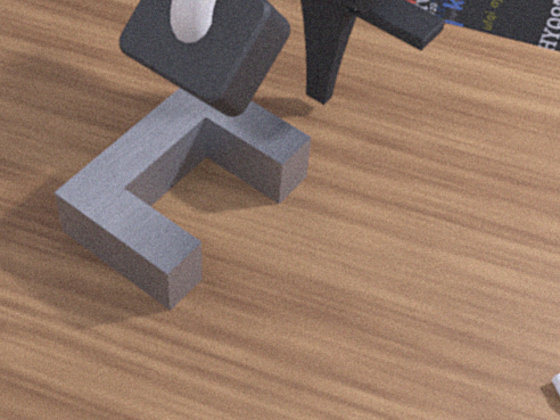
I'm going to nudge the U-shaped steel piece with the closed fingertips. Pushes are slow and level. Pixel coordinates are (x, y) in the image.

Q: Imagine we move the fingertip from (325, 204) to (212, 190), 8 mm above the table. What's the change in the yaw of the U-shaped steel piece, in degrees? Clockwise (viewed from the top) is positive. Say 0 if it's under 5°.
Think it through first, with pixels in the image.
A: In the image, it goes mostly left.
The center of mass is at (175, 177). Projected to the push's height, it's at (175, 184).
The push's line passes through the center of mass.
Pushing left, through the center of mass, slides it with almost no turn.
Answer: 0
